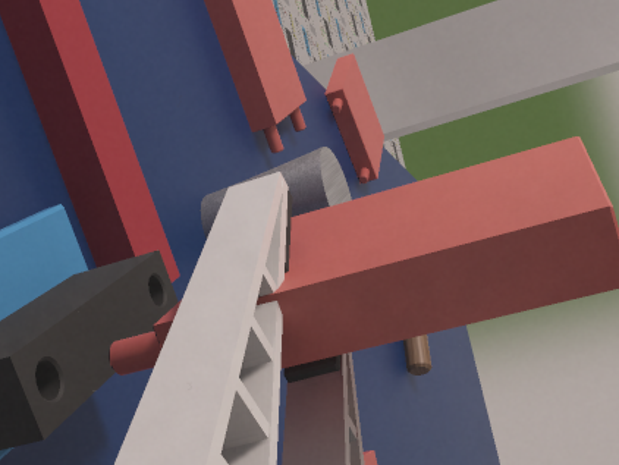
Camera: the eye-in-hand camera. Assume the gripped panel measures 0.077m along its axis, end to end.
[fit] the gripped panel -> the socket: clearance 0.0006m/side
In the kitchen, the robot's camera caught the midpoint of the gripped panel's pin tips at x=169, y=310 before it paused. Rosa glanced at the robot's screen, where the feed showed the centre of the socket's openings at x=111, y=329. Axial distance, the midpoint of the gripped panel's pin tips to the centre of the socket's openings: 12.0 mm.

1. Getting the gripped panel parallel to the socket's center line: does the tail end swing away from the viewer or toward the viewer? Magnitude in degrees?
0°
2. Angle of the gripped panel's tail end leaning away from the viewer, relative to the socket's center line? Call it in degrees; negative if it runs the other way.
0
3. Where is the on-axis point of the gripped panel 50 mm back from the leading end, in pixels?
x=438, y=239
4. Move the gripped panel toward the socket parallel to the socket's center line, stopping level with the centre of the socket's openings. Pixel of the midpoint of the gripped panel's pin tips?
x=110, y=326
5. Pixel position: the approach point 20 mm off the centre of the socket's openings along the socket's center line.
x=209, y=302
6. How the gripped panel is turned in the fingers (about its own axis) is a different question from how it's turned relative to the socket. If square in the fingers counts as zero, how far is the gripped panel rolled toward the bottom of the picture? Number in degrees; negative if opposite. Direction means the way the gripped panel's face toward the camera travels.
-27
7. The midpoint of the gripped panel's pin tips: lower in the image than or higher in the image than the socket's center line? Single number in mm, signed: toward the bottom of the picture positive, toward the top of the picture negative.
-0.5
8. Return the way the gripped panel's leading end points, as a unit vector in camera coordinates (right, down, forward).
[-0.93, 0.26, 0.26]
